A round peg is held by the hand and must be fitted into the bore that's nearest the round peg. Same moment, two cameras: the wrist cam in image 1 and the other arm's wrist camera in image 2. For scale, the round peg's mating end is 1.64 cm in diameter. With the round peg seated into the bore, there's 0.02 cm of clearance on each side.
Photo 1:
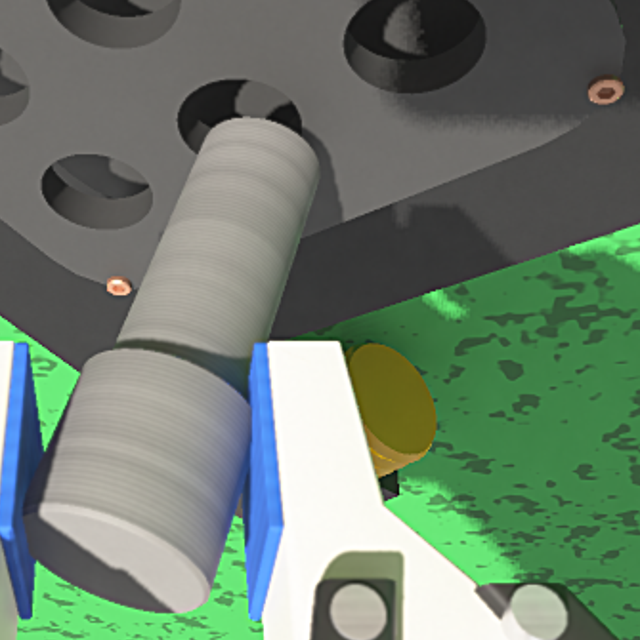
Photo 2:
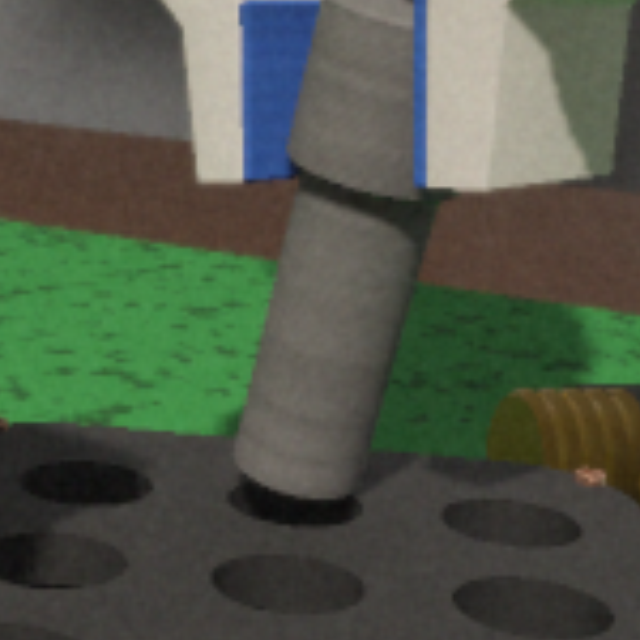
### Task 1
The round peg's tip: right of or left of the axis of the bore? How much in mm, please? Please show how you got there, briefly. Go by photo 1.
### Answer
Tip at (263, 154), bore at (239, 125)
Gap along the axis ≈ 1.5 mm
Pushed straight in, it lands at (264, 147)
Its miss has a component of 26.9 px right
Scale that way ≈ 7.37 px/mm
Offset = 26.9 / 7.37 = 3.6 mm
Answer: Right, 3.6 mm
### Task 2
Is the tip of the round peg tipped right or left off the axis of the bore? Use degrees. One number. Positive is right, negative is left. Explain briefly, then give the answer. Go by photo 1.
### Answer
Tip at (263, 154)
50 mm back along its center line: (142, 474)
If it were straight, that would be at (235, 496)
The difference has a component of 95.2 px left
At about 9.51 px/mm, that's 95.2 / 9.51 = 10.0 mm
Its back end leans asin(10.0 / 50) = 12° that way, so its tip points right
Answer: 12
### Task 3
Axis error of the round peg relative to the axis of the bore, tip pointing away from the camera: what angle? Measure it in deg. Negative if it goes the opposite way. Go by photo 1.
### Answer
0
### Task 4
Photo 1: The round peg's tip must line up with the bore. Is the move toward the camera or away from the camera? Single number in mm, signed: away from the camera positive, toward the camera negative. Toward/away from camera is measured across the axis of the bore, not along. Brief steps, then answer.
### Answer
Photo 1: tip at (263, 154), bore at (239, 125)
Photo 2: tip at (293, 477), bore at (295, 502)
Let g be the gap along the axis, d the offset away from photo 1's camera, and s the offset to the right in photo 1
s ≈ 3.7 mm
In photo 1 it looks 3.7 mm out along the axis: 0.7 g + 0.71 d - 0.01 s = 3.7
In photo 2 it looks 3.1 mm out along the axis: 0.94 g + 0.26 d + 0.21 s = 3.1
Solving: g = 1.4 mm, d = 3.9 mm
Answer: -3.9
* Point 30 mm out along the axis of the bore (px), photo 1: (220, 305)
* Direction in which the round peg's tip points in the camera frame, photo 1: [0.32, -0.70, 0.63]
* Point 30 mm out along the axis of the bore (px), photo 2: (316, 264)
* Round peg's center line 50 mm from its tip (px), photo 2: (393, 95)
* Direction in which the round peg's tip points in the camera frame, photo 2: [-0.17, 0.88, 0.44]
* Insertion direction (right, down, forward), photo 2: [-0.05, 0.95, 0.30]
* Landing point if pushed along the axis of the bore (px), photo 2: (292, 488)
